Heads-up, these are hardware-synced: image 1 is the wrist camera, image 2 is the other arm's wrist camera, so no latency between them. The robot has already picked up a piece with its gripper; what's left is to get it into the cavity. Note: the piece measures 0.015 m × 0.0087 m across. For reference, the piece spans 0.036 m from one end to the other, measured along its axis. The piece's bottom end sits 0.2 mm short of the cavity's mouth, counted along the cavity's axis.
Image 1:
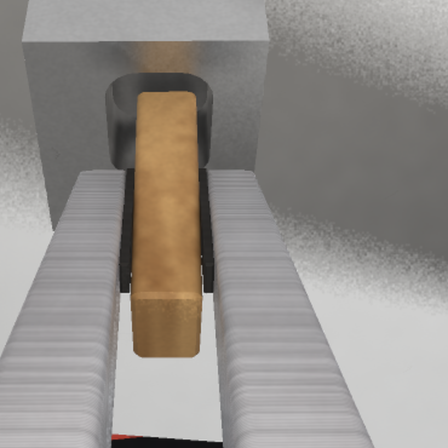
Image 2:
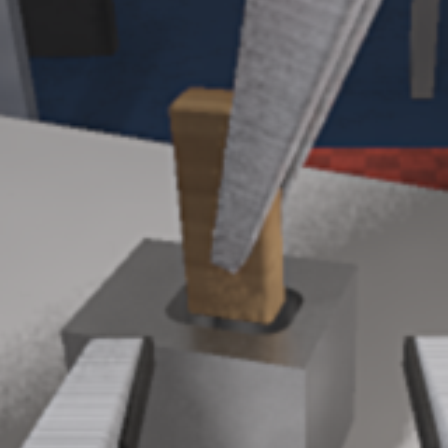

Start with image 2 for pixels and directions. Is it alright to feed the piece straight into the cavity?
Yes. It's lined up and straight, so slide it straight in.
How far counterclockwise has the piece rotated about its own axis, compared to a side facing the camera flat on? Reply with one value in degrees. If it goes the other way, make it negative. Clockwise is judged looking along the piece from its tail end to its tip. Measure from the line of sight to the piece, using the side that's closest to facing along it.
-21
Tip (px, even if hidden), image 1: (166, 125)
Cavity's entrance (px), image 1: (159, 128)
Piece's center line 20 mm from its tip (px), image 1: (166, 227)
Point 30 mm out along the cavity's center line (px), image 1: (158, 289)
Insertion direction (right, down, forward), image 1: [0.02, -0.75, 0.66]
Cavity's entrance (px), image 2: (234, 304)
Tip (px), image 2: (236, 307)
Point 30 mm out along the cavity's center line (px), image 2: (224, 137)
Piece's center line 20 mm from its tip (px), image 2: (229, 199)
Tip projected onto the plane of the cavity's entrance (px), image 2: (236, 308)
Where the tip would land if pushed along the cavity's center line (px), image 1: (166, 124)
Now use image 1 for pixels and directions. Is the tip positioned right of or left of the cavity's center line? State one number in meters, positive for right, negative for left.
0.0011
